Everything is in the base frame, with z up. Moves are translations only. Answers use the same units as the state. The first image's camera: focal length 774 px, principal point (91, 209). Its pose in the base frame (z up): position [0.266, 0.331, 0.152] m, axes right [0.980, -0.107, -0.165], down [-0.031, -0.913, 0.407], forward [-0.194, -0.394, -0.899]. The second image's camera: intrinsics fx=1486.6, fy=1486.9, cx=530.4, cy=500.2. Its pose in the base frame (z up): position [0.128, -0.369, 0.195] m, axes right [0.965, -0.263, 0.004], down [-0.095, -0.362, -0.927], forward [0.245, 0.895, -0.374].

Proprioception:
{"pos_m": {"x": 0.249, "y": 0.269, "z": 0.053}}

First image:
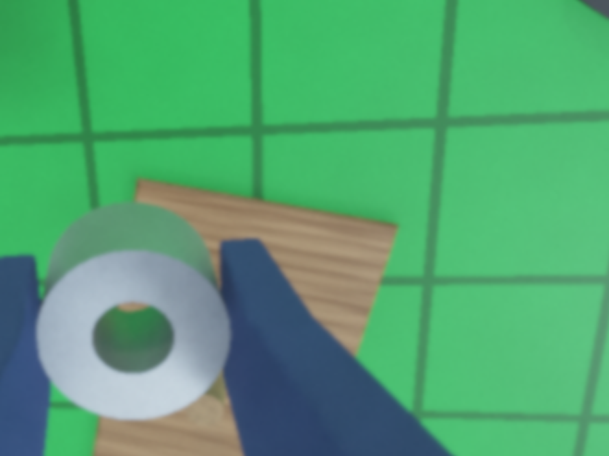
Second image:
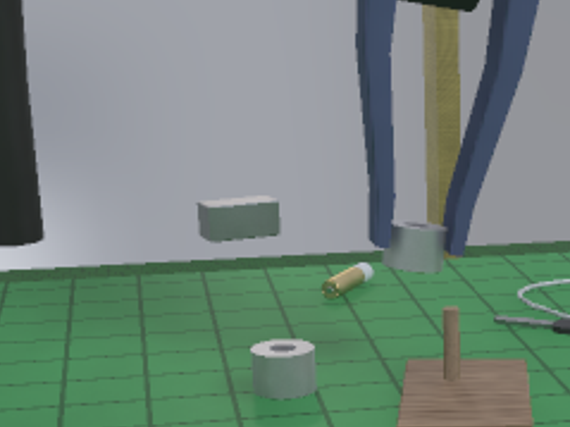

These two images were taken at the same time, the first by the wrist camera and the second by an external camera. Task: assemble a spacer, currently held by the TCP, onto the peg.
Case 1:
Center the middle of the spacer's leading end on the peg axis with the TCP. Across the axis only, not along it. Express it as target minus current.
{"x": 0.010, "y": -0.034, "z": 0.000}
